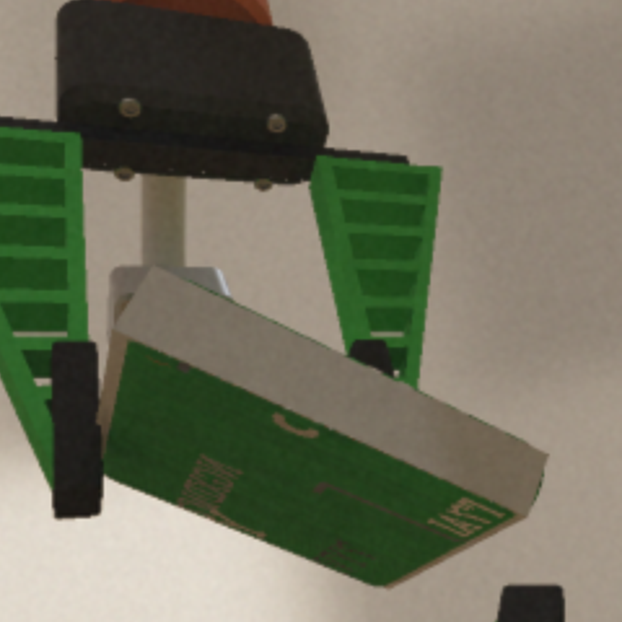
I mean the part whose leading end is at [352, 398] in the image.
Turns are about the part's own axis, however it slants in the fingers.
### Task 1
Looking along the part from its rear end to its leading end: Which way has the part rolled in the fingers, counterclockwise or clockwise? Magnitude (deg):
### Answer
29 deg counterclockwise
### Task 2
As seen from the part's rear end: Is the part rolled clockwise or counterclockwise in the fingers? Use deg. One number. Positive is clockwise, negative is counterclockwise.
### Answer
-29
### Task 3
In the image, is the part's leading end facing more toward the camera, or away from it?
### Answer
toward
